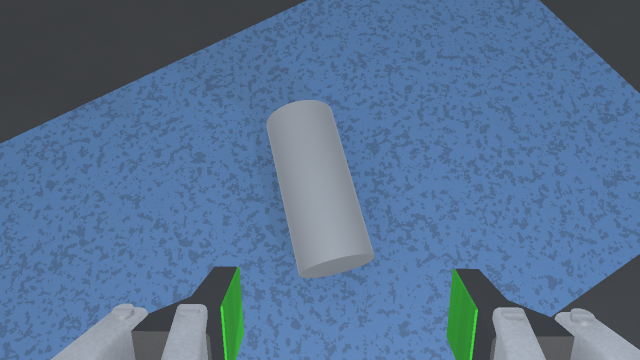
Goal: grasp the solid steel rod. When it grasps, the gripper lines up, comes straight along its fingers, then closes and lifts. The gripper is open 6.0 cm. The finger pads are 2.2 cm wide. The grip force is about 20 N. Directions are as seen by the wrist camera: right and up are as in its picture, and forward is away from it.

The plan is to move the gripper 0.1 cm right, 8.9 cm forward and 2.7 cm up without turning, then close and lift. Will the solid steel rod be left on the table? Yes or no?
Yes

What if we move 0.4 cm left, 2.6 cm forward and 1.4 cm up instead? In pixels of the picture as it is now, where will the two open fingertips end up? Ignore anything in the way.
(244, 239) and (415, 240)

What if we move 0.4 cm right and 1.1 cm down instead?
(255, 337) and (462, 340)
